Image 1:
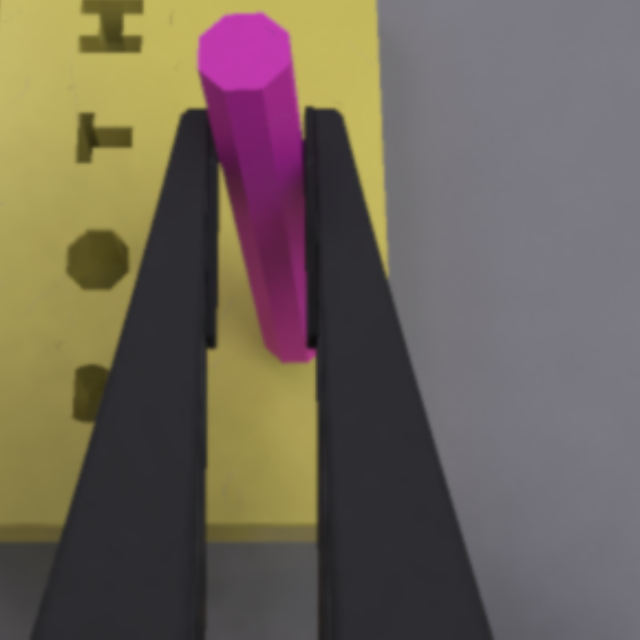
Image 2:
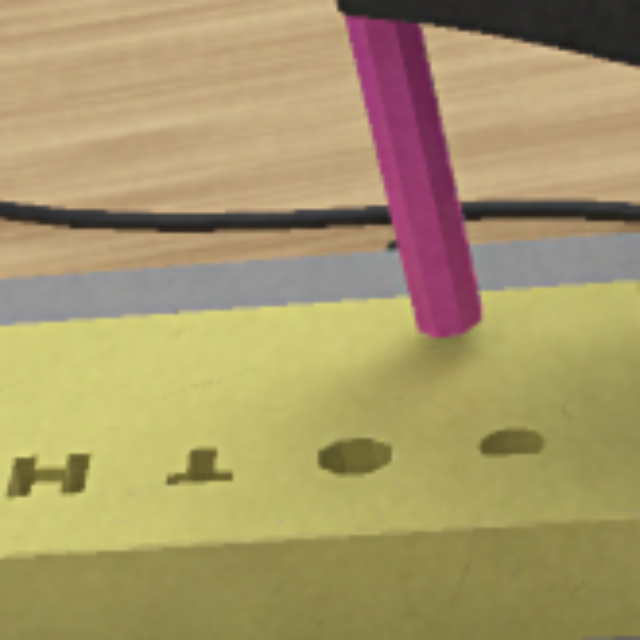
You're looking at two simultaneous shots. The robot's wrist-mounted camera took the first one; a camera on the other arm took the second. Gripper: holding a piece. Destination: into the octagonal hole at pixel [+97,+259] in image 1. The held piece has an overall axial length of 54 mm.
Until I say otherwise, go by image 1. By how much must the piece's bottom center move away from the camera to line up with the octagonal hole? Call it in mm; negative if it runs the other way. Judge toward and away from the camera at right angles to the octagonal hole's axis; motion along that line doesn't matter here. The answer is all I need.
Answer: +12.8
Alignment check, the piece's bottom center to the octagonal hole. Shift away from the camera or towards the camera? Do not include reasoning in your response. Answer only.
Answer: Away
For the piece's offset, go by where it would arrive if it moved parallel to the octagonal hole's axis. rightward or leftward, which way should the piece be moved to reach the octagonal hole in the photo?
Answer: leftward
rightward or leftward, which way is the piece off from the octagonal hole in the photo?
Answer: rightward
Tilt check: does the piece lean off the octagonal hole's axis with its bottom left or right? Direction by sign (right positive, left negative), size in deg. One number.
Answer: +4
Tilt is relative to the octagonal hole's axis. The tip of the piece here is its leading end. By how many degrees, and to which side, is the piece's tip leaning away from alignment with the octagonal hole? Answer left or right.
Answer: 4 degrees, right
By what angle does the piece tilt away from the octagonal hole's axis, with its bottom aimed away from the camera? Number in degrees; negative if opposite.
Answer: -7
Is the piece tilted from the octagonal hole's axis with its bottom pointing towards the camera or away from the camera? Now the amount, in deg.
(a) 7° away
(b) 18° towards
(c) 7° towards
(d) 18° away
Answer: c
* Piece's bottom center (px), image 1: [295, 333]
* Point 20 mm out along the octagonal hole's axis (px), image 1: [74, 195]
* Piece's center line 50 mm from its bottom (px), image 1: [249, 83]
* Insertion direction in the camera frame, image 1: [0.00, 0.43, 0.90]
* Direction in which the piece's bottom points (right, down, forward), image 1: [0.09, 0.53, 0.84]
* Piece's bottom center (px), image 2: [450, 318]
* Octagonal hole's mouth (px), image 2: [355, 455]
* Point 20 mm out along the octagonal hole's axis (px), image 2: [336, 268]
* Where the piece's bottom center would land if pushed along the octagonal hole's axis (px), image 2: [451, 339]
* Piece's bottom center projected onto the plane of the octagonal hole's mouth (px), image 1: [294, 339]
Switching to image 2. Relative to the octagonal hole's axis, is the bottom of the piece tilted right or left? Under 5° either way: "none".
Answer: Right
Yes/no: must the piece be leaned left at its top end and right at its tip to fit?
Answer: no
